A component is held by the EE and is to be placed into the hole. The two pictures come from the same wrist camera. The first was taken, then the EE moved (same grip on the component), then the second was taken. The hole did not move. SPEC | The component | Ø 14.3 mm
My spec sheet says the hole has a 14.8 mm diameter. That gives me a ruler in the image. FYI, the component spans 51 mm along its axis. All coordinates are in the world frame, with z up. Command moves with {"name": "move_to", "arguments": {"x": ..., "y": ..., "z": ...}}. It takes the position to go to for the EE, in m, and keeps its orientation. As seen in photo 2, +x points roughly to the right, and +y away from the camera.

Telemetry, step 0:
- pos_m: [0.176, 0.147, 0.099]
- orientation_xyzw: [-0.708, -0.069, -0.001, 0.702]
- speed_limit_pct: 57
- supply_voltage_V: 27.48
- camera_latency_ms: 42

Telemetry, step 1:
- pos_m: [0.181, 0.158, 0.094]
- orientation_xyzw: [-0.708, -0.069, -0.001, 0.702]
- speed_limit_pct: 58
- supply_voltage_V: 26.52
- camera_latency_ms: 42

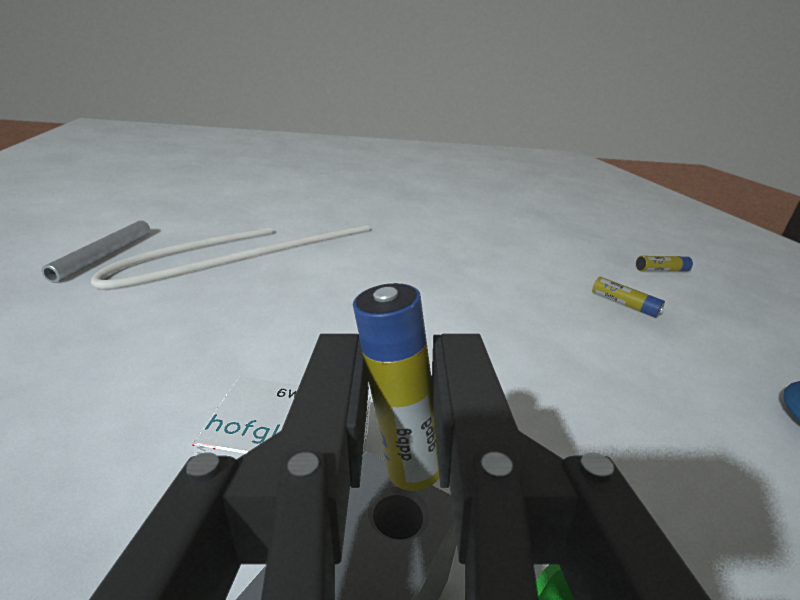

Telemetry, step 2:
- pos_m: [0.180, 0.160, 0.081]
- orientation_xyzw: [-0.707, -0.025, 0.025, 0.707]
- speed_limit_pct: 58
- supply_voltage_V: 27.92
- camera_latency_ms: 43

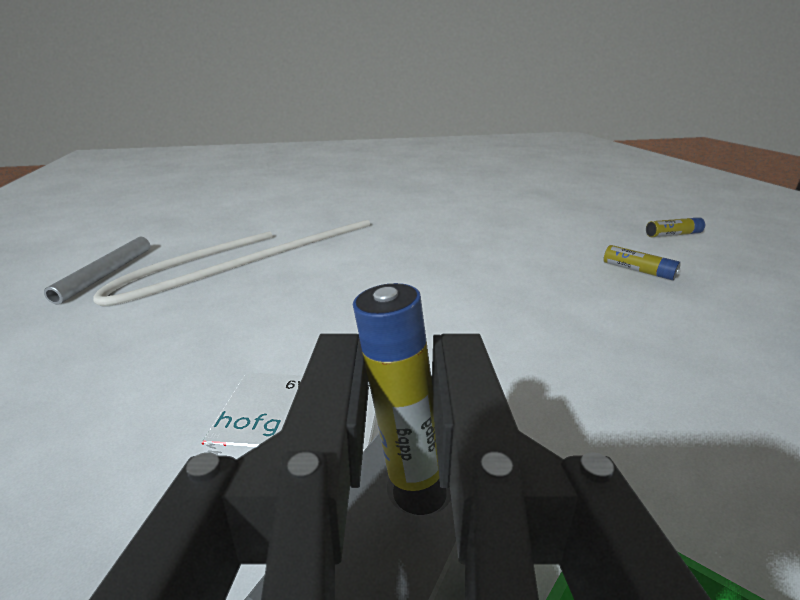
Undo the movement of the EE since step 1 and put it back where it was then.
{"name": "move_to", "arguments": {"x": 0.181, "y": 0.158, "z": 0.094}}
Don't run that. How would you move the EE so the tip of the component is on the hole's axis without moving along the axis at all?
{"name": "move_to", "arguments": {"x": 0.181, "y": 0.164, "z": 0.081}}
